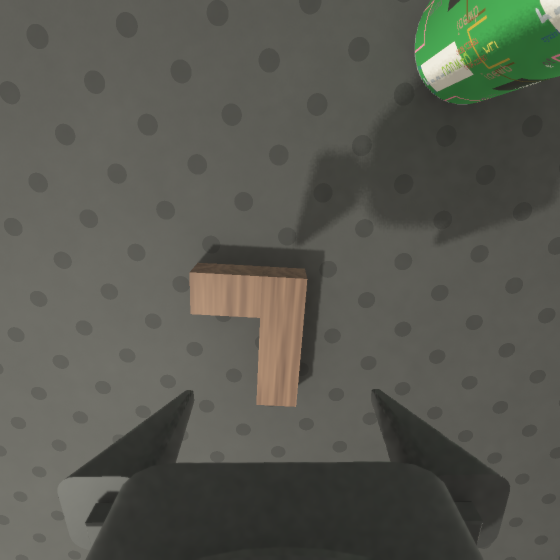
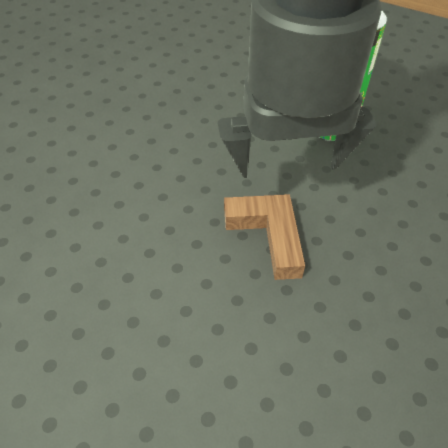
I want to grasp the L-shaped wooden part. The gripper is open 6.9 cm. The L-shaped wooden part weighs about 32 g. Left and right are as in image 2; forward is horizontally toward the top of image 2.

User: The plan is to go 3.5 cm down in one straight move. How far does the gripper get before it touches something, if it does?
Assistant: All the way
